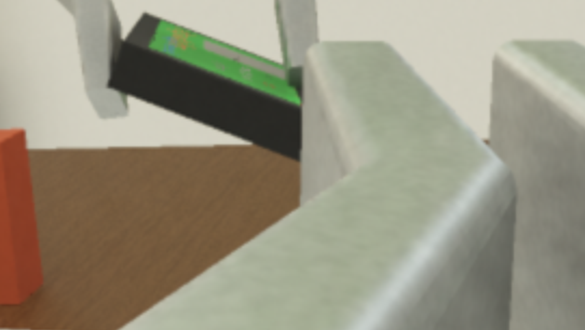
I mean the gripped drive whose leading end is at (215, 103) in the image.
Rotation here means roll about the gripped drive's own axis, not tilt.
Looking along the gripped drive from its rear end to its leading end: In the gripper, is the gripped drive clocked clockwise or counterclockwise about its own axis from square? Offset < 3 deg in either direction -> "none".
counterclockwise

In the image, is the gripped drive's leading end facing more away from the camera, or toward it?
toward
